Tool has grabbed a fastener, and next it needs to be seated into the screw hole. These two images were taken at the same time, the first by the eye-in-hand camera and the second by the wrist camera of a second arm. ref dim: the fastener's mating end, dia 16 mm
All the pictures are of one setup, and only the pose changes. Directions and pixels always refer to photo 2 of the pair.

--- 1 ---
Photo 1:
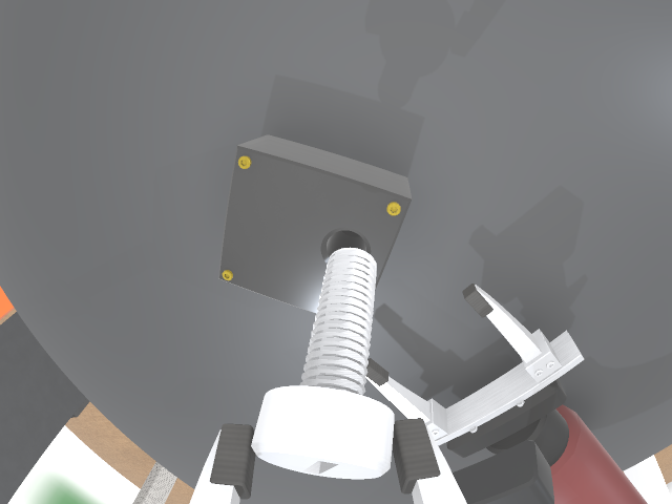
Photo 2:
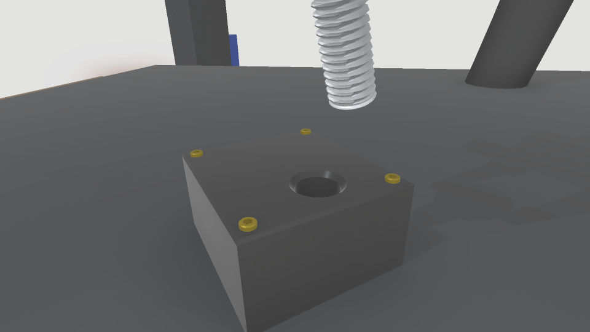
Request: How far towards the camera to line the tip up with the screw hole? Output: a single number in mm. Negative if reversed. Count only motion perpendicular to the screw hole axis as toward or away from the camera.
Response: 4
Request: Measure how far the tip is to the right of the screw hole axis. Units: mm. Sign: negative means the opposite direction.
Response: 11
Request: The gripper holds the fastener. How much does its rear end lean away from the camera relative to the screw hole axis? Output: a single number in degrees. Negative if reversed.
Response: -14
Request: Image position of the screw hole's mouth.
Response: (317, 182)
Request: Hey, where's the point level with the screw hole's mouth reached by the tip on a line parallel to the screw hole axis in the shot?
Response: (347, 178)
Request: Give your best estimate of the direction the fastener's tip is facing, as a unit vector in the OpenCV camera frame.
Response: [0.22, 0.77, 0.59]

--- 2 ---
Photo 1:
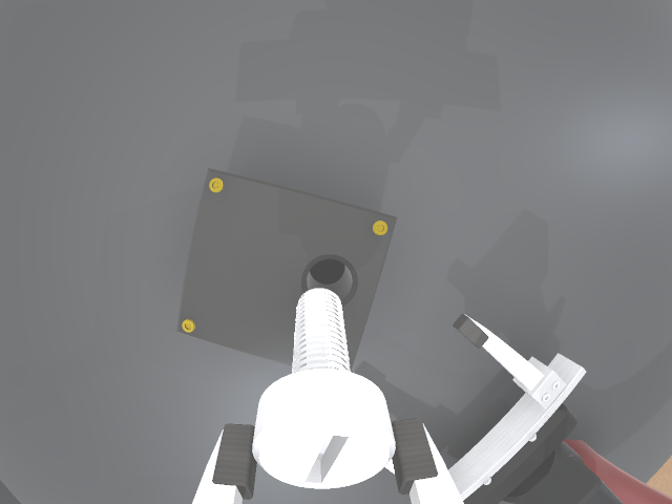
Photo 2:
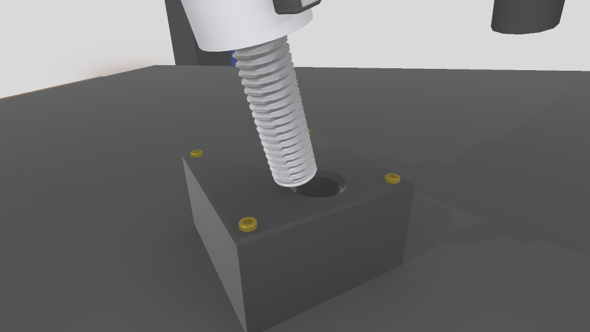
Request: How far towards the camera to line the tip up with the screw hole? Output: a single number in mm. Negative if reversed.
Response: -3
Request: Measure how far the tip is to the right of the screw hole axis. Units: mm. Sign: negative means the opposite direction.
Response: -8
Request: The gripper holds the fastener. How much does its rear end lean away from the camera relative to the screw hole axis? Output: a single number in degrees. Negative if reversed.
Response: -12
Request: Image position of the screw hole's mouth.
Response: (317, 182)
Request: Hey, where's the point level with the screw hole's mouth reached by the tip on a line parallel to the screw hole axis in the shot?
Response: (295, 186)
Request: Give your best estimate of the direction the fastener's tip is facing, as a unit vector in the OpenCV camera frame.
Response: [0.21, 0.79, 0.58]

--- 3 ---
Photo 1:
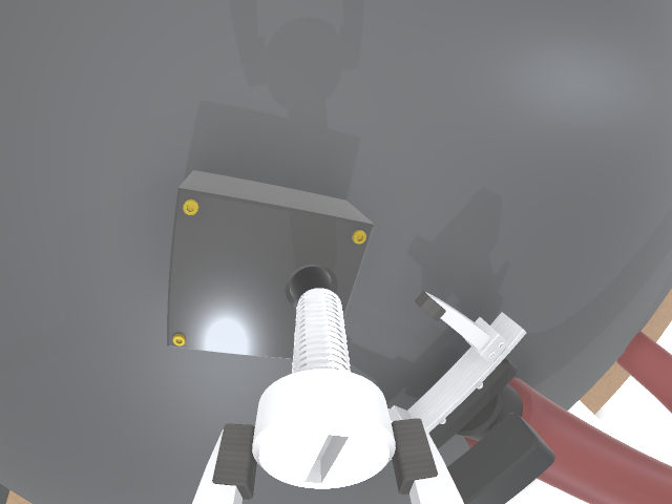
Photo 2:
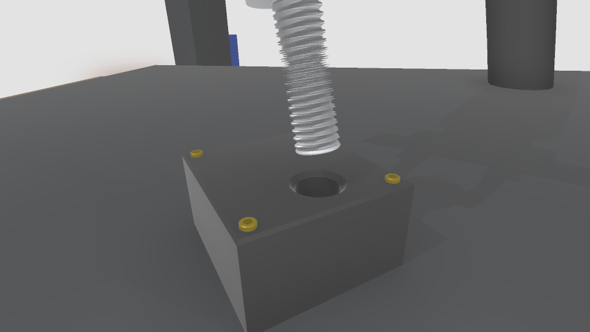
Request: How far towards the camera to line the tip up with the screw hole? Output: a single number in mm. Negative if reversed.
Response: 0
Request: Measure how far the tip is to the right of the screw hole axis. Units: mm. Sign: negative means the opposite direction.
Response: 0
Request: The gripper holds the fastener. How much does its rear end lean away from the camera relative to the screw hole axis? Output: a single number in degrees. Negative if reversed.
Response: 9
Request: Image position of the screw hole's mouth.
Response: (317, 182)
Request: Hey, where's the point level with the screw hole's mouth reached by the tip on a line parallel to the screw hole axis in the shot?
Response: (317, 182)
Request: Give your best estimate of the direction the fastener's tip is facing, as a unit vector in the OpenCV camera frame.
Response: [0.16, 0.95, 0.26]

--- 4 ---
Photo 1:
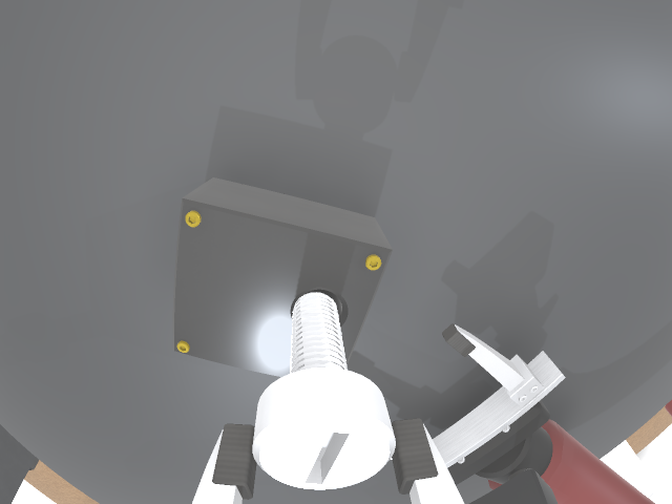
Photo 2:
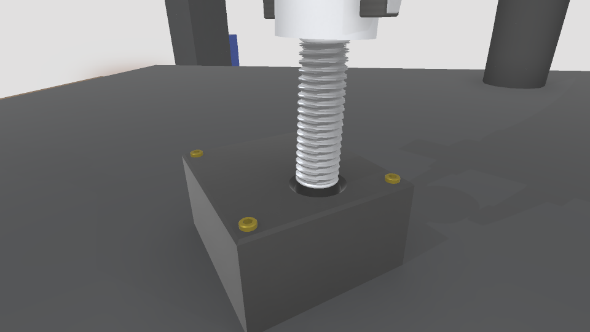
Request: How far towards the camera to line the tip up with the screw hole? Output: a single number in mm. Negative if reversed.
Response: 2
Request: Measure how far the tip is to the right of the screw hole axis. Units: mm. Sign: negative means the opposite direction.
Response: 0
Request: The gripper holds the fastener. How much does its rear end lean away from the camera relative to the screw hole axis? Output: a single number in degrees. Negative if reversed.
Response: 0
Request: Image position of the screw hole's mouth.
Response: (317, 182)
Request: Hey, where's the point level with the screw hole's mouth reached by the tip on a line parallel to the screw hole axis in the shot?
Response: (316, 180)
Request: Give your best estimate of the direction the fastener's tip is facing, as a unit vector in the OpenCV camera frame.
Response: [-0.02, 0.91, 0.42]

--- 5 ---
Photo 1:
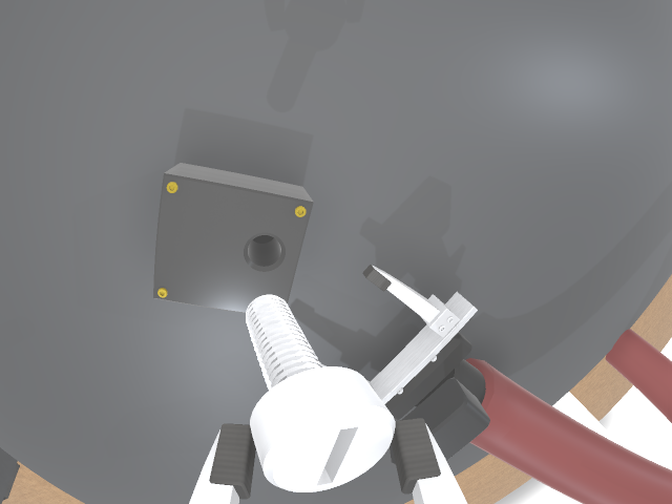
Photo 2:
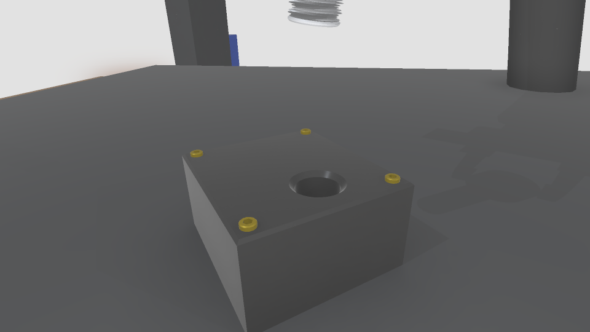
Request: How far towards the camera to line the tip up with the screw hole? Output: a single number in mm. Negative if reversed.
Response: 1
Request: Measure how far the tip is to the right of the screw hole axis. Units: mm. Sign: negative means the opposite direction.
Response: -2
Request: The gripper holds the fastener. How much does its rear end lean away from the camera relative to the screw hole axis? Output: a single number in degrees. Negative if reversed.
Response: -6
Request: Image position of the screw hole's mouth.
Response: (317, 182)
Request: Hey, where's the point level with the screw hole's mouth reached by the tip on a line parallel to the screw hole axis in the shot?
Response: (313, 181)
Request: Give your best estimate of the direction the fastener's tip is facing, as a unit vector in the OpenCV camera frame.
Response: [-0.10, 0.85, 0.51]
